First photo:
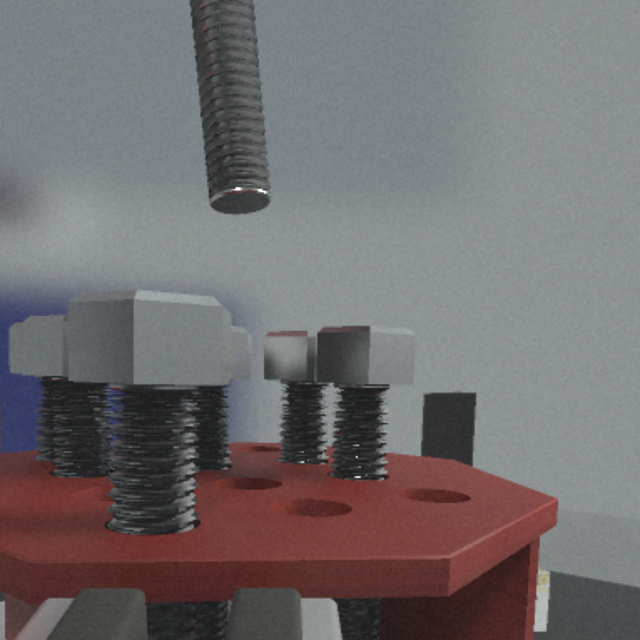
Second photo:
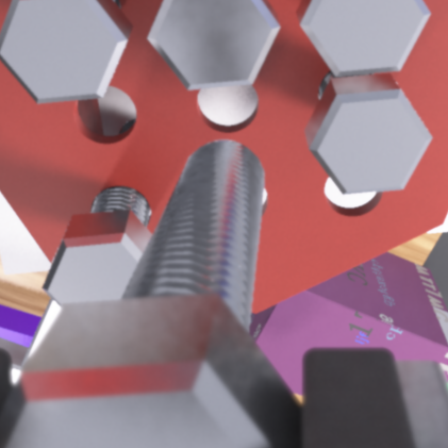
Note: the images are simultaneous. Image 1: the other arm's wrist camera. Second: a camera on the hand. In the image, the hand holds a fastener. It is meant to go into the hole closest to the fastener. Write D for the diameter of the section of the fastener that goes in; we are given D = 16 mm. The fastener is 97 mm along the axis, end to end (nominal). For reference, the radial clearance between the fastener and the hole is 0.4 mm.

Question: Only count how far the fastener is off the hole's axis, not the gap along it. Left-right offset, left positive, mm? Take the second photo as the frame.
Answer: 0.6 mm
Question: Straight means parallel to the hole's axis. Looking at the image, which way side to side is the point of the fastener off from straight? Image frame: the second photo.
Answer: Right
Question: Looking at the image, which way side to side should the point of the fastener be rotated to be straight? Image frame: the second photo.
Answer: Left
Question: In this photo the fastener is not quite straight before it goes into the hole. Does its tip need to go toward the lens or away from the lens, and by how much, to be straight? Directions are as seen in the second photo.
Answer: Toward the lens, 8°
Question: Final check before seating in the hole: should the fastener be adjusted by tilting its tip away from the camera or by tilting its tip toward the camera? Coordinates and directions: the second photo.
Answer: It should be adjusted by tilting its tip 8° toward the camera.
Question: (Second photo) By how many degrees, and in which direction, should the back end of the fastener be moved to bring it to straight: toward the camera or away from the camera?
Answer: 8°, away from the camera
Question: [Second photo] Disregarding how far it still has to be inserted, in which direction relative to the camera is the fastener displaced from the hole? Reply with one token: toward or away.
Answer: toward
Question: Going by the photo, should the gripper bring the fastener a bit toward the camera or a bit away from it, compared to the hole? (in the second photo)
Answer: A bit away from the camera, 8.2 mm.
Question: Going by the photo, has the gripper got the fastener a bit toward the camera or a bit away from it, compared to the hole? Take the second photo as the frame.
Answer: A bit toward the camera, 8.2 mm.
